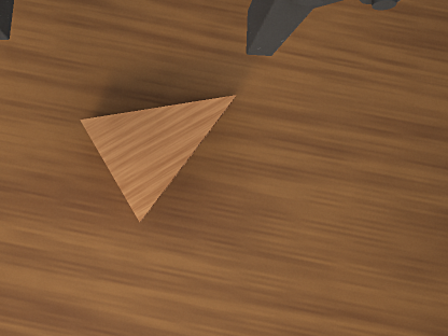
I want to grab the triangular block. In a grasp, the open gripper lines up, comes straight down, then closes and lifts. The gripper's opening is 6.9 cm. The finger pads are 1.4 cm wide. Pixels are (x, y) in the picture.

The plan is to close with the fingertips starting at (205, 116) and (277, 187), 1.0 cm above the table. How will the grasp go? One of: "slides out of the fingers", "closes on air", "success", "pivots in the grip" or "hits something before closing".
hits something before closing
